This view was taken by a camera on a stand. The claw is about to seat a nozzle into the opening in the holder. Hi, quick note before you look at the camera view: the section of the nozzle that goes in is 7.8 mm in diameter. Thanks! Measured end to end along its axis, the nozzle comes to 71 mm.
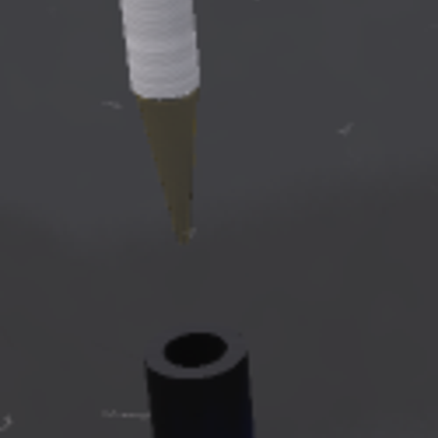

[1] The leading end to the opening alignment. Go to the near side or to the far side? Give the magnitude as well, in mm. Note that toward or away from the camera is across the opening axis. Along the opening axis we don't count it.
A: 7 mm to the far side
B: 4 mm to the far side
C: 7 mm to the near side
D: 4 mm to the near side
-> C
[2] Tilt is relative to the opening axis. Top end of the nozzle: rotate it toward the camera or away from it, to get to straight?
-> Away
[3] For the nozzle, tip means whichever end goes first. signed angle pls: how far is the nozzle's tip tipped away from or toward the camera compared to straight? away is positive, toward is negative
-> +2.6°
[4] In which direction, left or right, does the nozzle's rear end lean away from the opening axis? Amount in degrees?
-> left, 0.6°
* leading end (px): (183, 240)
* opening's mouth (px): (195, 349)
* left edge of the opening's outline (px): (163, 353)
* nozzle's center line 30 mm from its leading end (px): (160, 35)
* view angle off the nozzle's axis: 57.6°
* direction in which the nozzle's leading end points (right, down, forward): [0.02, 0.85, 0.53]
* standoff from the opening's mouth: 12 mm
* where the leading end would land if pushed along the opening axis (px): (191, 319)
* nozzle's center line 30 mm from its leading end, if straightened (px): (162, 31)
